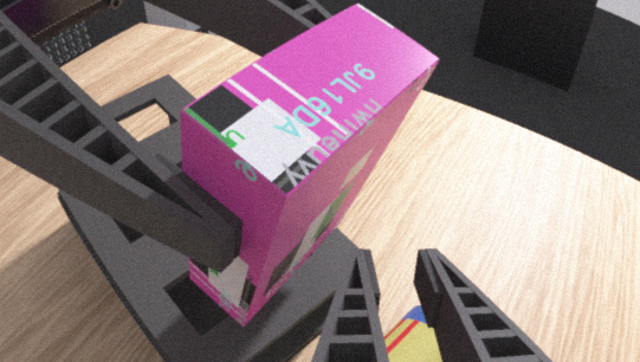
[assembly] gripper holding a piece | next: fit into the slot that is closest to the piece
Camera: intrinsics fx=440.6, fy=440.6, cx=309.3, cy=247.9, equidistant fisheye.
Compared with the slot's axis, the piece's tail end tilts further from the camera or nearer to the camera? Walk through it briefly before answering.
Tip at (269, 249)
50 mm back along its center line: (306, 142)
If it were straight, that would be at (279, 113)
The difference has a component of 24.7 px nearer to the camera
At about 3.51 px/mm, that's 24.7 / 3.51 = 7.0 mm
Its tail end leans asin(7.0 / 50) = 8° that way, so its tip points further from the camera
So: nearer
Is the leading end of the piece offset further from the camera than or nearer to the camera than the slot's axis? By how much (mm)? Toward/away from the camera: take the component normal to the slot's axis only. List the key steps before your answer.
Tip at (269, 249), slot at (238, 270)
Gap along the axis ≈ 13.7 mm
Pushed straight in, it lands at (267, 272)
Its miss has a component of 1.7 px nearer to the camera
Scale that way ≈ 2.82 px/mm
Offset = 1.7 / 2.82 = 0.6 mm
So: nearer, 0.6 mm
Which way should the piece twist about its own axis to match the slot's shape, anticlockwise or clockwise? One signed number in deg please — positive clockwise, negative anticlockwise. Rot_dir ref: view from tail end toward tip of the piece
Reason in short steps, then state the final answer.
Across its tip, its midline runs from (244, 227) to (295, 271)
Matched to the slot, that would run from (248, 224) to (290, 275)
So it's rolled about 10° anticlockwise
So: 10
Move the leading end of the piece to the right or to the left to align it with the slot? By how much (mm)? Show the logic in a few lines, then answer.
Tip at (269, 249), slot at (238, 270)
Gap along the axis ≈ 13.7 mm
Pushed straight in, it lands at (267, 272)
Its miss has a component of 28.8 px to the right
Scale that way ≈ 3.21 px/mm
Offset = 28.8 / 3.21 = 9.0 mm
So: left, 9.0 mm
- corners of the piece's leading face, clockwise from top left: (190, 278), (291, 183), (340, 223), (243, 327)
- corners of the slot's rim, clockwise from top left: (162, 287), (272, 214), (312, 254), (200, 336)
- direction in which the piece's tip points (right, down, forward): [-0.22, 0.40, 0.89]
